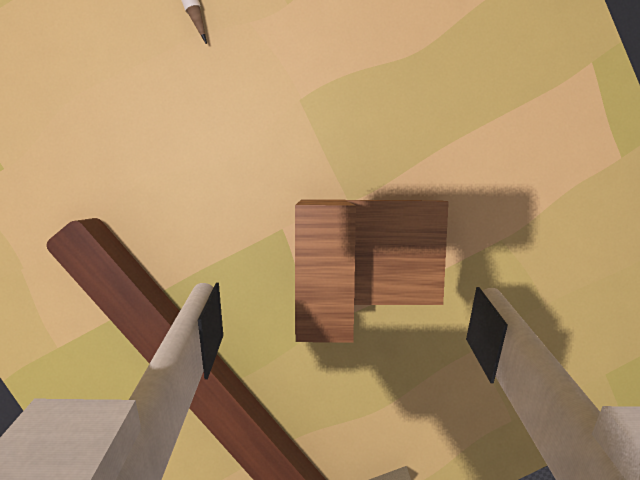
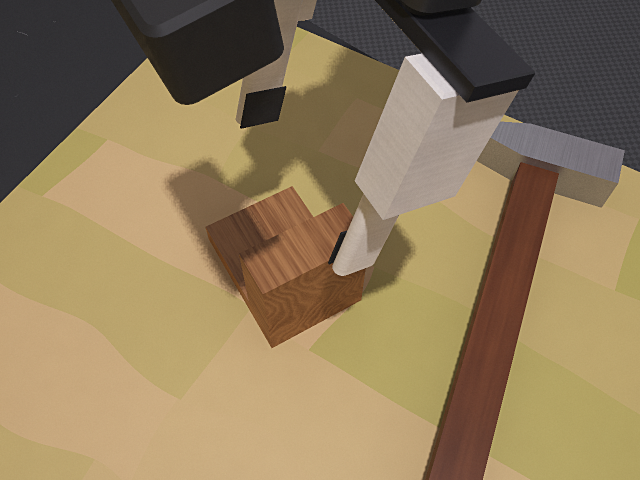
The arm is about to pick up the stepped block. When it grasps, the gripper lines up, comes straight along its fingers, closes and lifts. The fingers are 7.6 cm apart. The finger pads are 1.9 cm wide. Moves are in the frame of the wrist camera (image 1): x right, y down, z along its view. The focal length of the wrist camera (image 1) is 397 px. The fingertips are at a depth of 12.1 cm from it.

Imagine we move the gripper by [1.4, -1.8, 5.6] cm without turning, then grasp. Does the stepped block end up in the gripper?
Yes

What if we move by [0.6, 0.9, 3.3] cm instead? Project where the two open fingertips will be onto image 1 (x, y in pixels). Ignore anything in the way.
[259, 317] and [455, 321]

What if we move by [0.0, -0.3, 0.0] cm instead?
[221, 298] and [470, 302]

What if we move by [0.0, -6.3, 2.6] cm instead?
[238, 125] and [444, 129]

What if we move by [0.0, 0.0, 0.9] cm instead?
[228, 304] and [460, 308]
